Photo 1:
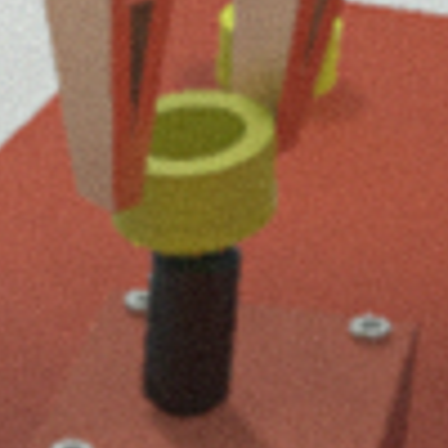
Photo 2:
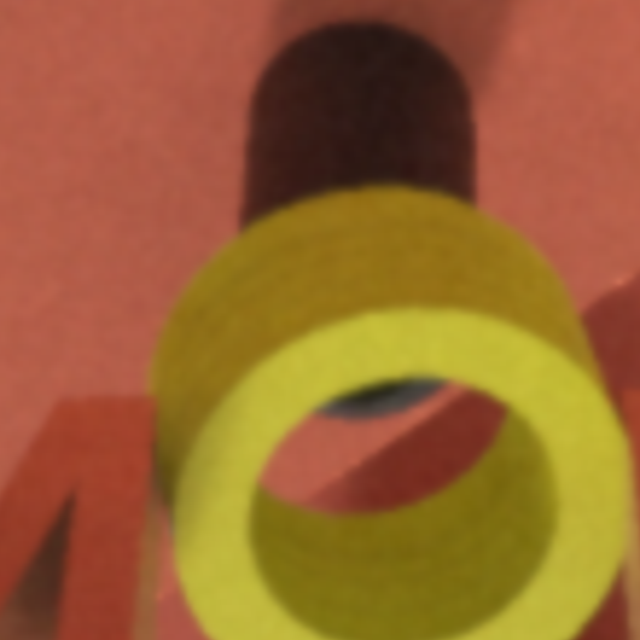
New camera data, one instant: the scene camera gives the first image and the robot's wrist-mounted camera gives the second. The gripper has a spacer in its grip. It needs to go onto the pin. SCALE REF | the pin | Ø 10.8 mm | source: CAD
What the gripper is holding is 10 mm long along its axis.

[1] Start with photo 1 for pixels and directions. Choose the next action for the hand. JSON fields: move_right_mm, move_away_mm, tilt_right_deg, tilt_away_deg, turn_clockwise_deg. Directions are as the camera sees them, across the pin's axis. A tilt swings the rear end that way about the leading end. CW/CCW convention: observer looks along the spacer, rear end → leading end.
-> {"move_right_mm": 0.7, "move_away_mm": 0.2, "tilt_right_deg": 7, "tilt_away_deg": 6, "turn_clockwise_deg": 0}
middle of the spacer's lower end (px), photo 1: (194, 211)
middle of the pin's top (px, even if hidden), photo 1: (198, 238)
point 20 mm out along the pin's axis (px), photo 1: (211, 77)
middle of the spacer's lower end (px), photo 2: (366, 384)
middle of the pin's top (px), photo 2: (353, 336)
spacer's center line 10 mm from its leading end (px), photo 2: (402, 509)
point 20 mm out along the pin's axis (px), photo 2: (343, 590)
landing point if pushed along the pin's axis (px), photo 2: (367, 342)
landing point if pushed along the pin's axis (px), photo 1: (192, 239)
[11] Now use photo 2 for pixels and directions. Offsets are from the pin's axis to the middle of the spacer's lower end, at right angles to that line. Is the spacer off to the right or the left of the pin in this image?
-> The right
